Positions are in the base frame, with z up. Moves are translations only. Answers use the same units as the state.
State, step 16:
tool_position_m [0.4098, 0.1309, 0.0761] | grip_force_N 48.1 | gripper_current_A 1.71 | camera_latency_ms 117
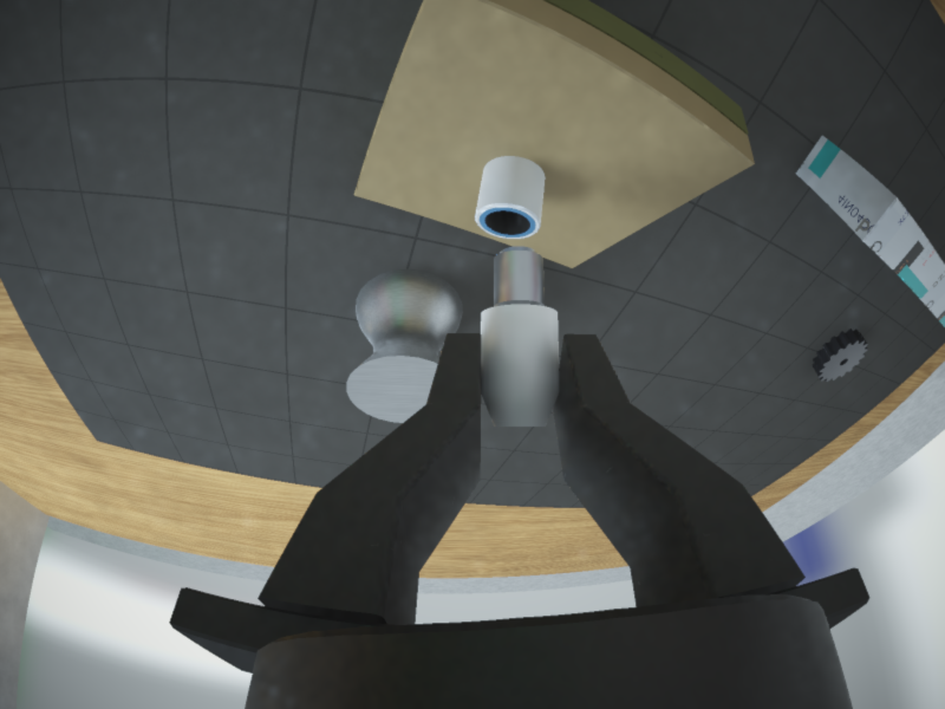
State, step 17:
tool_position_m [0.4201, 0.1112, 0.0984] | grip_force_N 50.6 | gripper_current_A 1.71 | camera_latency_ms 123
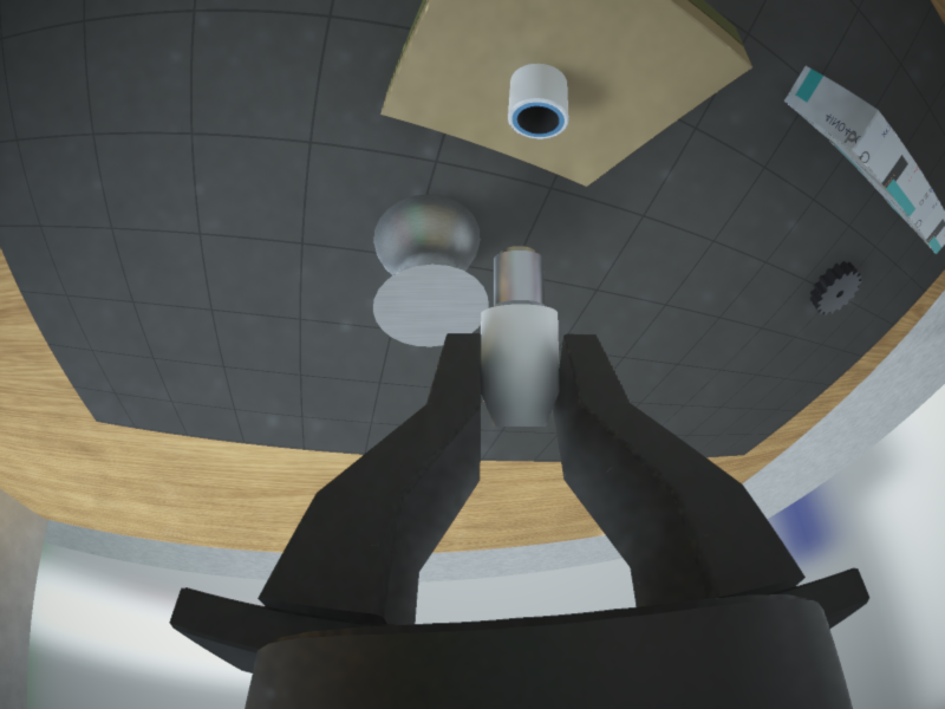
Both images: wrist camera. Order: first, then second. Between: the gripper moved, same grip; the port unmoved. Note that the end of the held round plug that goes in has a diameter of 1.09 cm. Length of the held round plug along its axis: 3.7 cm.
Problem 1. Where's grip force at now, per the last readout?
50.6 N
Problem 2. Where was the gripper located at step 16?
[0.4098, 0.1309, 0.0761]
